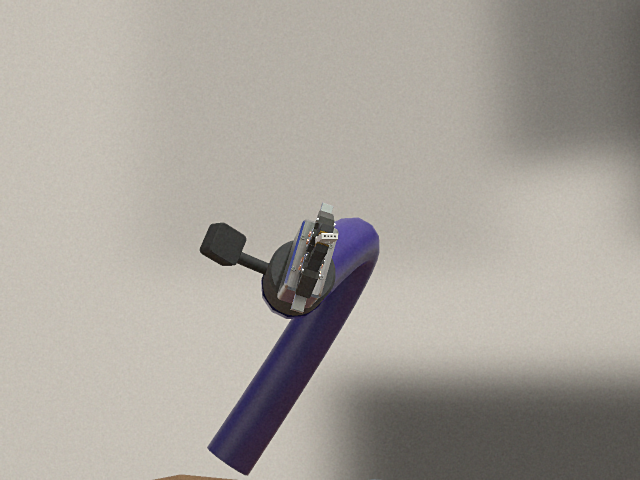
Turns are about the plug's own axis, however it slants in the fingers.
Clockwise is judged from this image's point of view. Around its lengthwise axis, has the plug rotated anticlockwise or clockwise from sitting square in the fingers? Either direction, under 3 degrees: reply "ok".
anticlockwise

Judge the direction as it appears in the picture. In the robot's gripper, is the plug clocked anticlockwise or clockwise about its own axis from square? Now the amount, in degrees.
18 degrees anticlockwise

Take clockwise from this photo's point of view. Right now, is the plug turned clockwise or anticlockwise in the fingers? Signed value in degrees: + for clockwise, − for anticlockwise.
-18

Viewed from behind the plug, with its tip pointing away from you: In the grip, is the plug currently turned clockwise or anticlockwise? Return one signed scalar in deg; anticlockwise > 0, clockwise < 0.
-18
